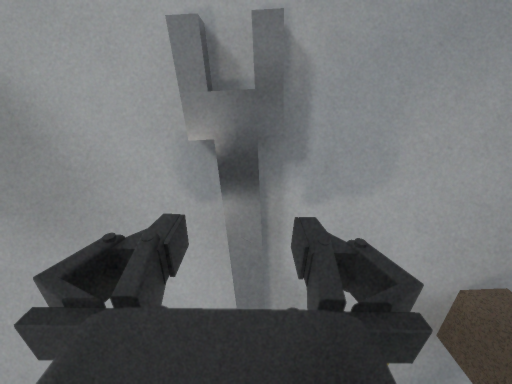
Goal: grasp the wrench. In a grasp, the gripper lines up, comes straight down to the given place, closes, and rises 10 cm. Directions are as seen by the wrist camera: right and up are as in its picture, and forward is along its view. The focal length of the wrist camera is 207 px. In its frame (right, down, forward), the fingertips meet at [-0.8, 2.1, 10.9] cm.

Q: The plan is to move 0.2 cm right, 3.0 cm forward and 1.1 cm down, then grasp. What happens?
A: It's held firmly, and lifts cleanly.

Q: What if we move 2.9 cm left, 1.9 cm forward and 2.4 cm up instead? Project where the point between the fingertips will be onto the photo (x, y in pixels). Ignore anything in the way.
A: [196, 186]

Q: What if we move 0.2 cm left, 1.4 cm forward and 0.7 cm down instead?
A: [237, 239]
